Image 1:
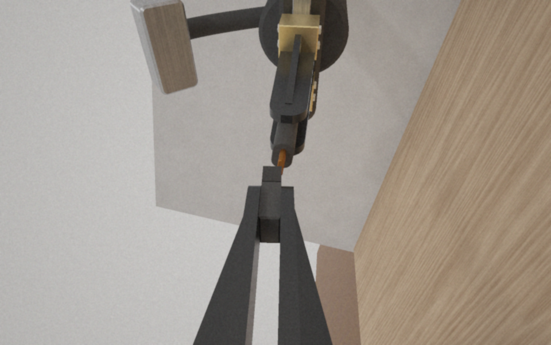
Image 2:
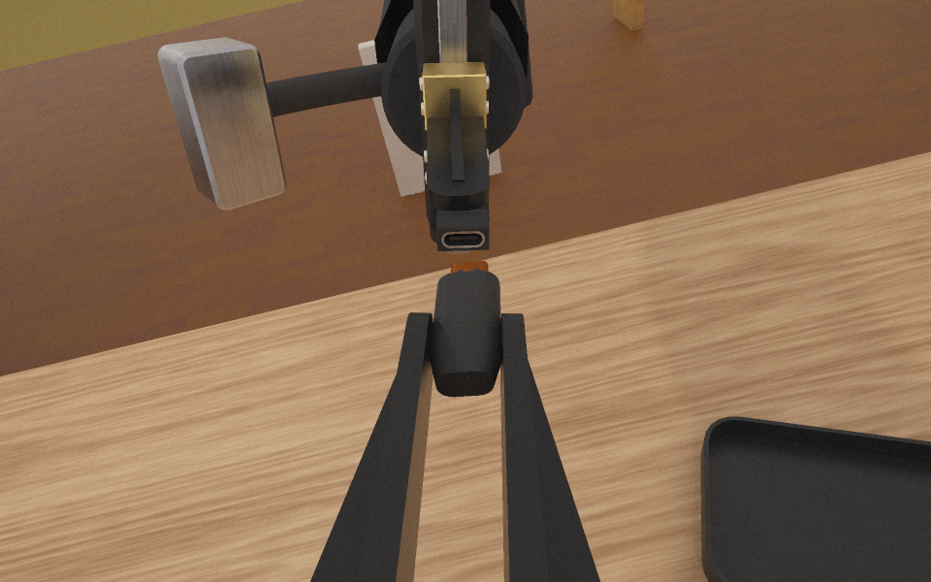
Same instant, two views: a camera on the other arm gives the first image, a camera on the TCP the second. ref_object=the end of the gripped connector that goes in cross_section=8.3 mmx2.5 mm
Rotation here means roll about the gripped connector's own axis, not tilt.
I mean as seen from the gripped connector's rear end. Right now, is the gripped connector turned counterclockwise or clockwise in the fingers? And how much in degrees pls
counterclockwise, 6.9 degrees
